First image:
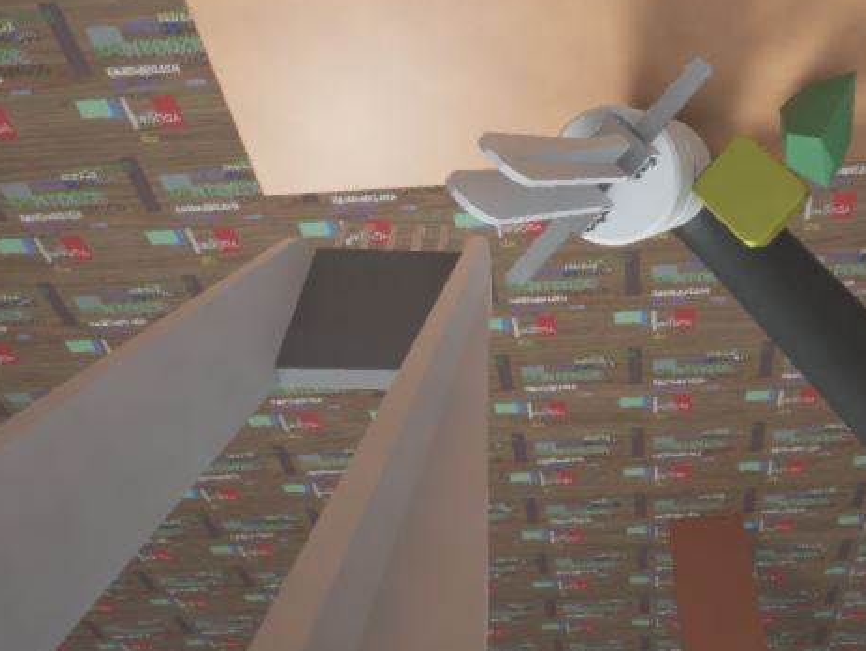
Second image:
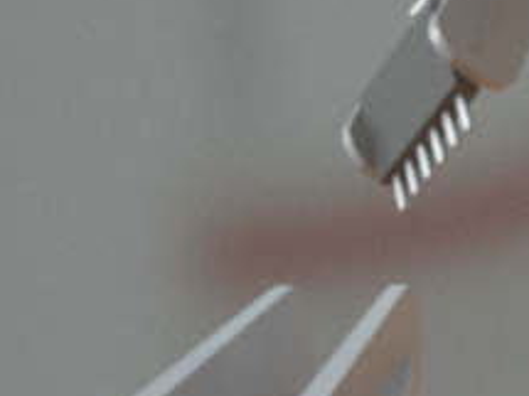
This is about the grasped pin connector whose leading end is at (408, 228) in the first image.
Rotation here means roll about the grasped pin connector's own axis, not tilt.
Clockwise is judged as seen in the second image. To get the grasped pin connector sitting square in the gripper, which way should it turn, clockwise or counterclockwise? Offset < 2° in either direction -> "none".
Clockwise

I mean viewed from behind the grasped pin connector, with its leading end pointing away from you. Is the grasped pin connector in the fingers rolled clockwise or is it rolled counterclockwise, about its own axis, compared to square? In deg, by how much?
Clockwise, 3°

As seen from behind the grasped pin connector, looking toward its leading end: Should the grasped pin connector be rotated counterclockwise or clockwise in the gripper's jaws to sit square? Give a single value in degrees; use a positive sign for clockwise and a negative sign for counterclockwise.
-3
